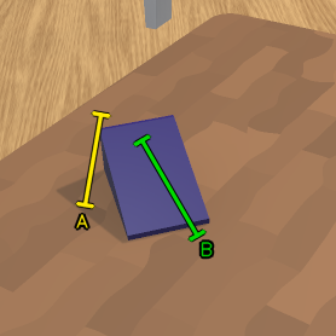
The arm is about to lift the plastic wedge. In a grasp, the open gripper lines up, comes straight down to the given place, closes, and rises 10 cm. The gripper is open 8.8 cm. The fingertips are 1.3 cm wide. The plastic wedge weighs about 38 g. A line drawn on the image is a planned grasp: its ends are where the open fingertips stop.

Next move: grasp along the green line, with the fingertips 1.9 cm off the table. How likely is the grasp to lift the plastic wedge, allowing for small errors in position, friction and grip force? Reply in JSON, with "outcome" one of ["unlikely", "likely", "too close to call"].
{"outcome": "unlikely"}
